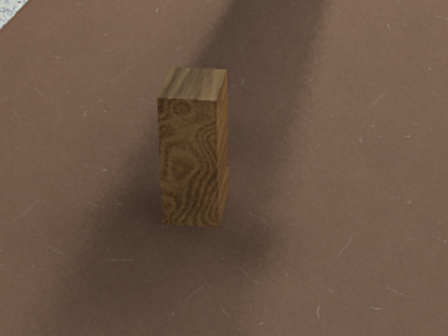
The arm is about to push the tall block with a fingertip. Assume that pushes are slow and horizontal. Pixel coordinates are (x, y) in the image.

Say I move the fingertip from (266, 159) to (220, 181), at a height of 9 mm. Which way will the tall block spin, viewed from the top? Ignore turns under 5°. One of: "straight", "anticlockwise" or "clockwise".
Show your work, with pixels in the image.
In the image, it goes mostly left.
The center of mass is at (194, 147). Projected to the push's height, it's at (195, 193).
The push's line passes through the center of mass.
Pushing left, through the center of mass, slides it with almost no turn.
Answer: straight
